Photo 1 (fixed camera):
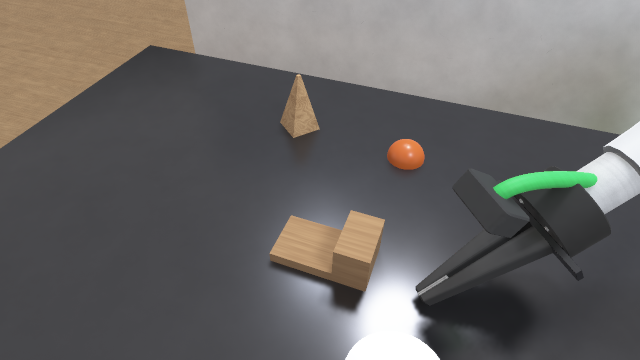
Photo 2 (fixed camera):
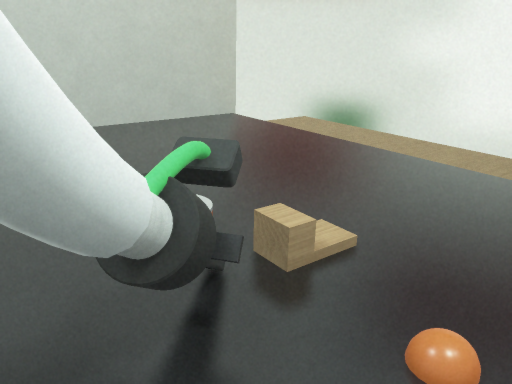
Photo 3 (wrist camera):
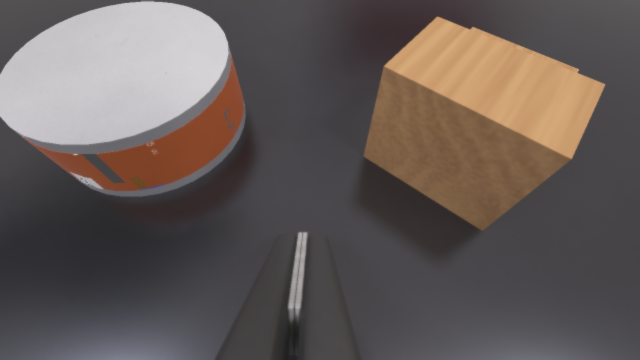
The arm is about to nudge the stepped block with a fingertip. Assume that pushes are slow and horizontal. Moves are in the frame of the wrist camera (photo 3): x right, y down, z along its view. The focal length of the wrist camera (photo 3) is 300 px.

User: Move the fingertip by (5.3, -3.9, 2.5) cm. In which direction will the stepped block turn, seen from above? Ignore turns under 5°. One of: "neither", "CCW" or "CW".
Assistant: neither

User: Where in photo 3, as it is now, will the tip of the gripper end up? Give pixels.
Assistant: (427, 149)

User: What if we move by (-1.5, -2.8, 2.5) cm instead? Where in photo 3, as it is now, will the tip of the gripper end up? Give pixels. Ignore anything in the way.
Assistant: (272, 176)
